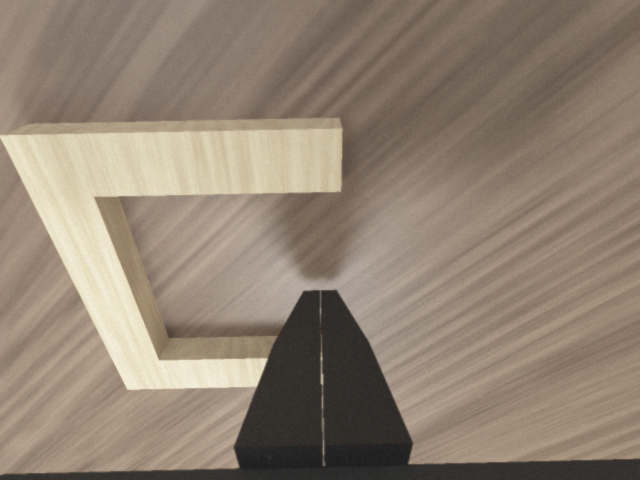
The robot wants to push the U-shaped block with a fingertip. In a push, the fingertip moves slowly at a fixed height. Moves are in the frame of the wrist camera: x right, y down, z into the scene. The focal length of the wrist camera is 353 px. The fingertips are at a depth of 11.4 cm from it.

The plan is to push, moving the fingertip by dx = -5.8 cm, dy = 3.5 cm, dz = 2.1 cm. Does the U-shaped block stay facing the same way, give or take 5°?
No

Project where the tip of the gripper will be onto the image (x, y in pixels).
[168, 377]

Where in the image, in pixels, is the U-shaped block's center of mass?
[184, 280]

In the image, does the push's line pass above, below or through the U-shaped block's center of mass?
Below it
